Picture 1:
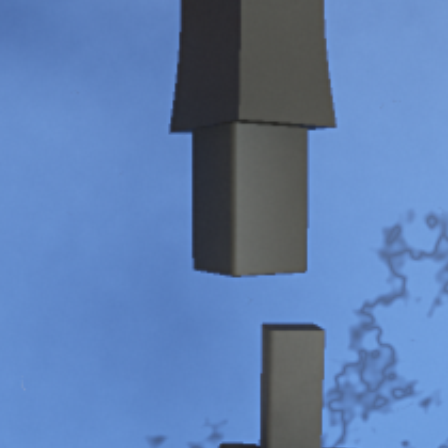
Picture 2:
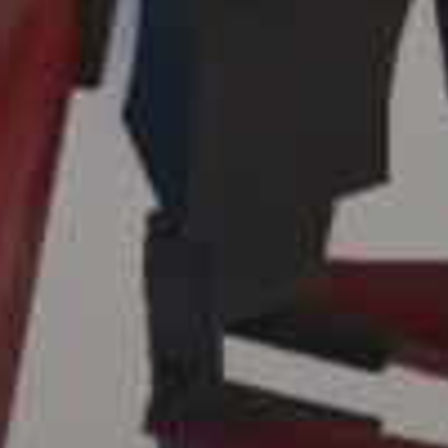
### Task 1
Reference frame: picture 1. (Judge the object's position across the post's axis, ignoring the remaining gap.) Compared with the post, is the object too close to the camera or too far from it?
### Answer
Too close

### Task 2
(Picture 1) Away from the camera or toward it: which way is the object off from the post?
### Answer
toward

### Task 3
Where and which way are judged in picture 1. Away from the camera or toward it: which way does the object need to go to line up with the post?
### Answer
away

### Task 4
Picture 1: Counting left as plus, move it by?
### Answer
-7.8 mm

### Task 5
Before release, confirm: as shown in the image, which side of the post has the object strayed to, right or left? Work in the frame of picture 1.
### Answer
Left

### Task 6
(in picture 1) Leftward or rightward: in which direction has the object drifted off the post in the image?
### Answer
Leftward

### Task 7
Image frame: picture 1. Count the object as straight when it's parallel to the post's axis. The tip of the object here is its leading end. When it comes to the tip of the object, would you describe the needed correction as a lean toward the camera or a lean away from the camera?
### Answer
Toward

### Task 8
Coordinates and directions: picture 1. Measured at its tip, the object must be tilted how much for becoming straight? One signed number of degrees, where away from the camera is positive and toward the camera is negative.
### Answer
-2°
